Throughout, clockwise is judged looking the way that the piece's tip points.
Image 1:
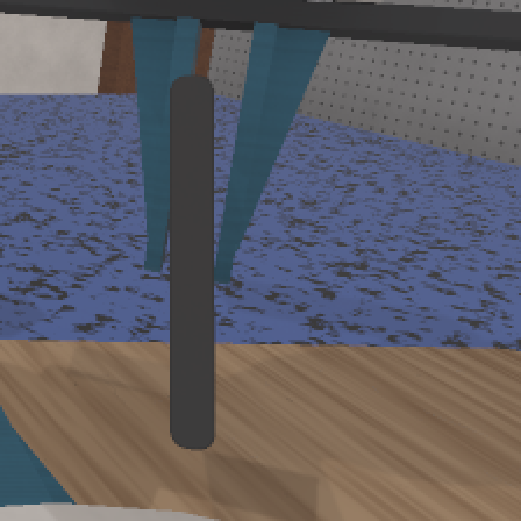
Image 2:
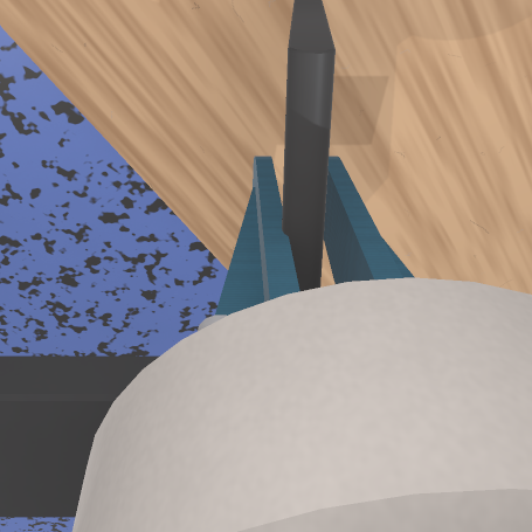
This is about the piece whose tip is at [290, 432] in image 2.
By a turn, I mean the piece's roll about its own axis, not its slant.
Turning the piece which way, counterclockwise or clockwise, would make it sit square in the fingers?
counterclockwise
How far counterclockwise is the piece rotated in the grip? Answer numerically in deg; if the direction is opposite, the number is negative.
-8
